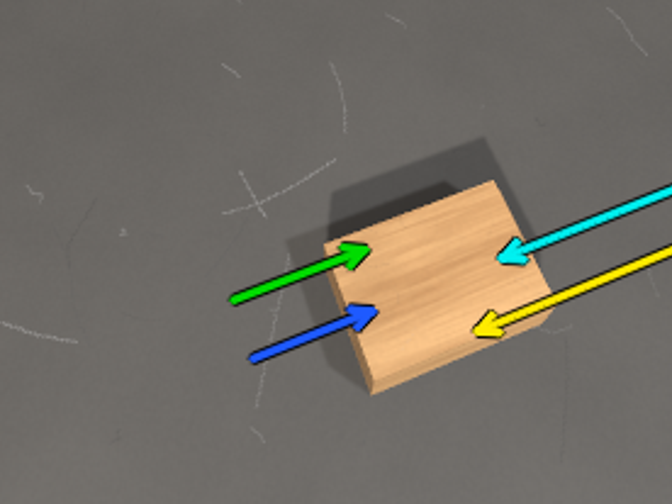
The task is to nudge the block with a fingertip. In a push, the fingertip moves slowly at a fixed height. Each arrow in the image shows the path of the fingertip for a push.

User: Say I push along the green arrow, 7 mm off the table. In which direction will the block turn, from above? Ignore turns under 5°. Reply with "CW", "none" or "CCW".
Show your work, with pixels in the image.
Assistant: The push goes from [233, 300] to [364, 249].
In the image, it goes mostly right.
The center of mass is at [434, 284].
The push's line passes above the center of mass.
Pushing right, above the center of mass, turns it clockwise.
Answer: CW
